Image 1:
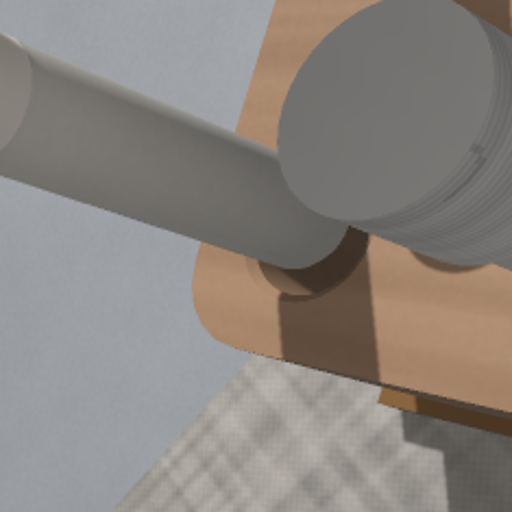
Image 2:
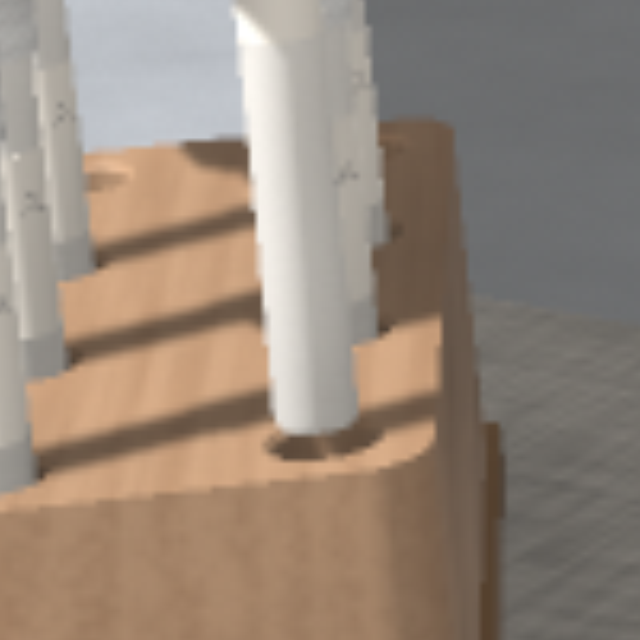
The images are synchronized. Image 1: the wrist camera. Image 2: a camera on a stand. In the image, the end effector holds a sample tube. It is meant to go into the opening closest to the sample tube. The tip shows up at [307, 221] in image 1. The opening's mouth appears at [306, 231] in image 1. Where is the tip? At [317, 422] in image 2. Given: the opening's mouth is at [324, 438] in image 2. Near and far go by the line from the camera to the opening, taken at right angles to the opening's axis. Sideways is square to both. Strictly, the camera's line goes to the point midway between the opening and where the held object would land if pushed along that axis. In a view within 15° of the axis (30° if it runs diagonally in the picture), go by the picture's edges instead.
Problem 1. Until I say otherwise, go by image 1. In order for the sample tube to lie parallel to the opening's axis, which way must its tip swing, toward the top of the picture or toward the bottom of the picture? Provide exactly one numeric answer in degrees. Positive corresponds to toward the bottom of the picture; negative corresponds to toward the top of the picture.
0

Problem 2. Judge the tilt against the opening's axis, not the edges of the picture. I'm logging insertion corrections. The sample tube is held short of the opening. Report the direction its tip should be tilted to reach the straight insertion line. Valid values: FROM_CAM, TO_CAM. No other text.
TO_CAM

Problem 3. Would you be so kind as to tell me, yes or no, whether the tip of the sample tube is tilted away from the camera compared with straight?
Yes

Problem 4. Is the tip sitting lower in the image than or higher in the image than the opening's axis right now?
Higher

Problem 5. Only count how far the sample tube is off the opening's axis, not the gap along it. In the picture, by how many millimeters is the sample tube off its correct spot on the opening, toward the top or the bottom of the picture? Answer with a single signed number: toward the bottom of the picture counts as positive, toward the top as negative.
-0.9 mm
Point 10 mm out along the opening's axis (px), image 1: [246, 209]
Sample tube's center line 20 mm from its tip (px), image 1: [183, 175]
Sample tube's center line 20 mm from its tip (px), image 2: [301, 250]
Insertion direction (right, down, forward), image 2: [0.09, 0.99, 0.13]
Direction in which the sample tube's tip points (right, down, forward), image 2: [0.08, 0.99, 0.09]
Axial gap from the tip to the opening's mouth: 1.7 mm
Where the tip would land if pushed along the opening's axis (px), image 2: [318, 436]
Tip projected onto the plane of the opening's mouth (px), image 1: [317, 225]
